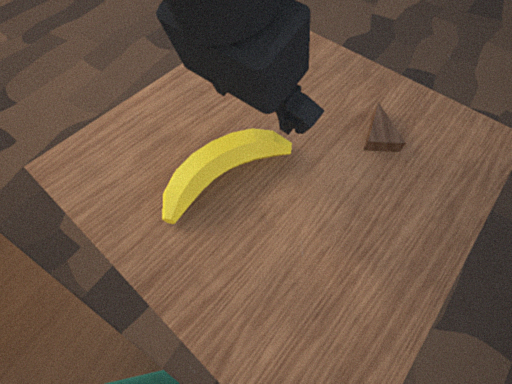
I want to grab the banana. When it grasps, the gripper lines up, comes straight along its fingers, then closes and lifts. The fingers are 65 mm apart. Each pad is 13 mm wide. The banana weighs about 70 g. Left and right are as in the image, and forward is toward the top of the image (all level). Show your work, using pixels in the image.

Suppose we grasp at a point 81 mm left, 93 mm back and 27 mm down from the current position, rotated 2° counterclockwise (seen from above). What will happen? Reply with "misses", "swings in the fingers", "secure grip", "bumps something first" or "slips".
Open fingertips: [131, 192] and [186, 234]
Their height above the table: 9 mm
Way in: clear.
The fingers overlap it by 4 mm from their tips.
They meet a corner or a slope.
That's too steep for friction to hold.
Answer: slips
